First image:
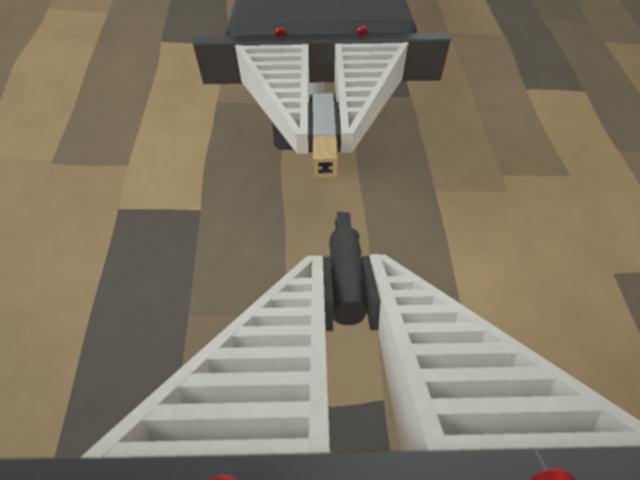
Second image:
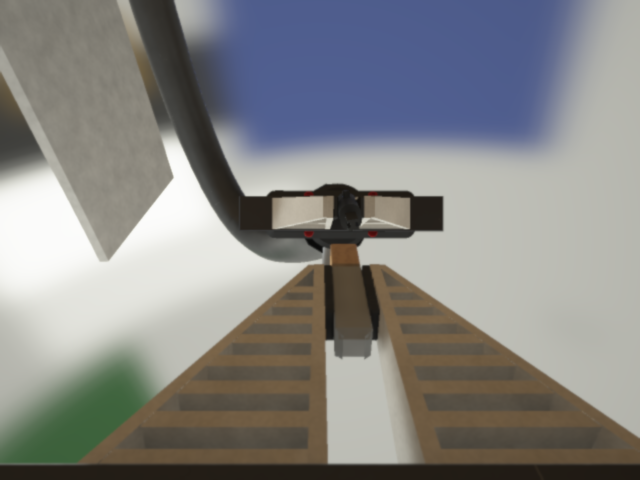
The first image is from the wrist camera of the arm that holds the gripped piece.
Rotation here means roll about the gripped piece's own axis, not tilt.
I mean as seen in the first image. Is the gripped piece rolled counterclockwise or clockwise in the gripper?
Clockwise

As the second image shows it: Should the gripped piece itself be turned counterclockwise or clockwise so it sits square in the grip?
Clockwise
